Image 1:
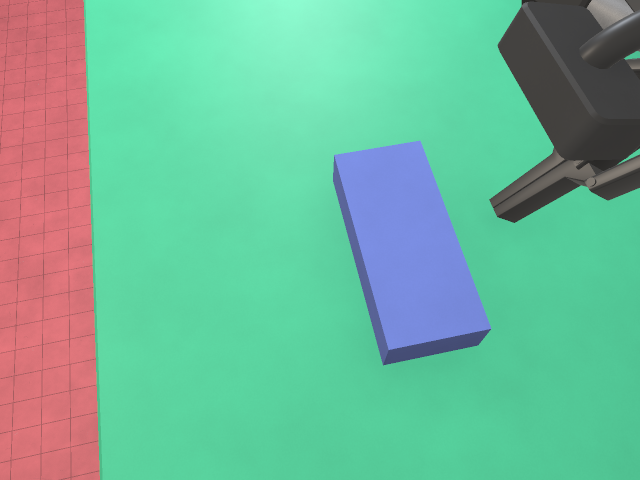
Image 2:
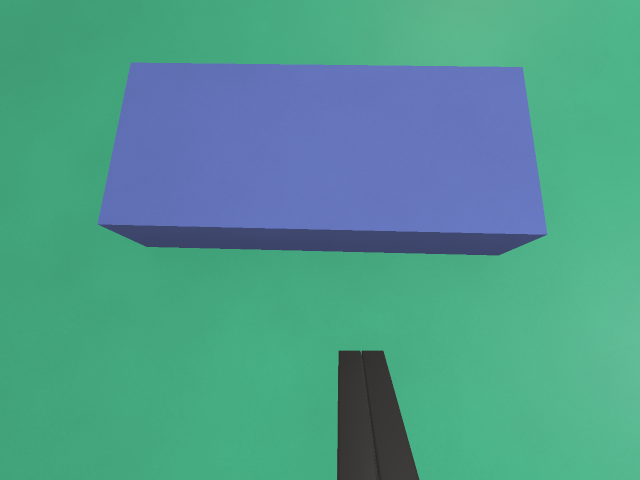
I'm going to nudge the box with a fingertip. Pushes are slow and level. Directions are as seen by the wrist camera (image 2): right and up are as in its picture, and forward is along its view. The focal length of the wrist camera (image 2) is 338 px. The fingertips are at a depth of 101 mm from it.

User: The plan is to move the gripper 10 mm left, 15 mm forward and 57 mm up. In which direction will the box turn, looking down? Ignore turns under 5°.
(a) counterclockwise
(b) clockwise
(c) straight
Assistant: c

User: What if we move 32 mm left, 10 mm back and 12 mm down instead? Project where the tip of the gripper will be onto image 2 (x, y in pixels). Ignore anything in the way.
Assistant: [243, 438]

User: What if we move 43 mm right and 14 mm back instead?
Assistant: [531, 398]
